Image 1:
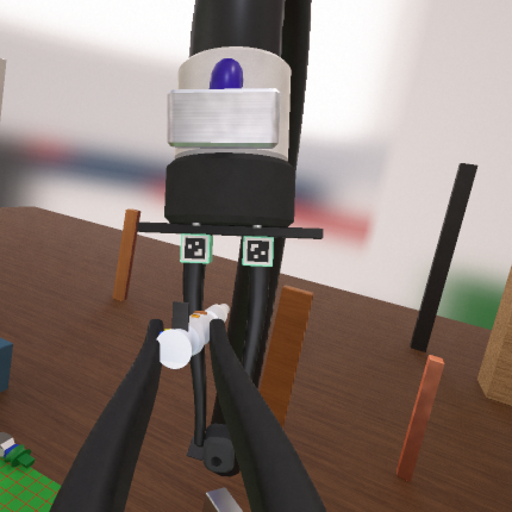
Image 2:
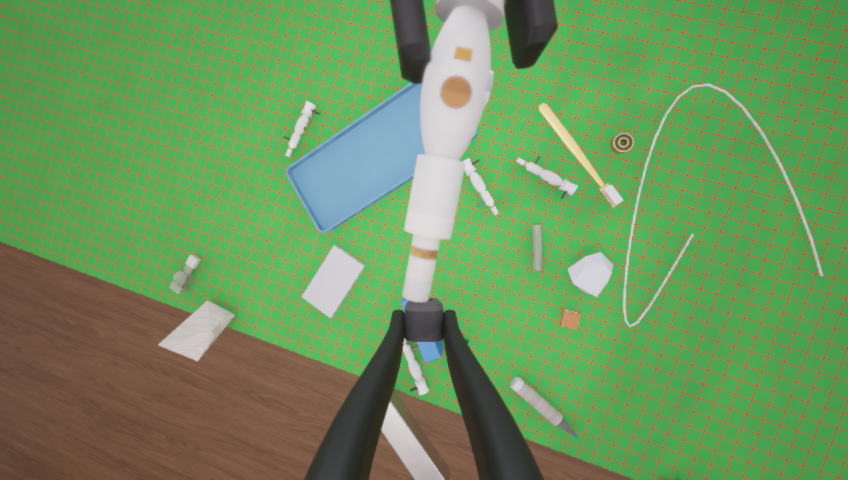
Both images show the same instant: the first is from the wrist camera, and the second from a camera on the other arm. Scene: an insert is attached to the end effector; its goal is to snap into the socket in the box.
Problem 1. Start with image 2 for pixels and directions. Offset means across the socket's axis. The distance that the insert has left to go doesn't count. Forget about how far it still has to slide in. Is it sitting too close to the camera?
Yes
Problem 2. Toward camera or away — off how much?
95.5 mm toward the camera.
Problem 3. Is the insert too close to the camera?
Yes.
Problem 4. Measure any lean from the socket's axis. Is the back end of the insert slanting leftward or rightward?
It slants rightward.
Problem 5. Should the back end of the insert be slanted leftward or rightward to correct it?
It should be slanted leftward.
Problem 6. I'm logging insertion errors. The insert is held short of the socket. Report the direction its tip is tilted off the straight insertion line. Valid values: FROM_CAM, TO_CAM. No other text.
FROM_CAM
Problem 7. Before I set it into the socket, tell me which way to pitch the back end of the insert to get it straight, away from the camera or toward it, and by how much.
Away from the camera by 5°
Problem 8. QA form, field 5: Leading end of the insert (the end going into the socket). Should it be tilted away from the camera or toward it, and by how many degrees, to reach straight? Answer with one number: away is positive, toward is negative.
-5°
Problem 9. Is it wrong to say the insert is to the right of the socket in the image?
Yes
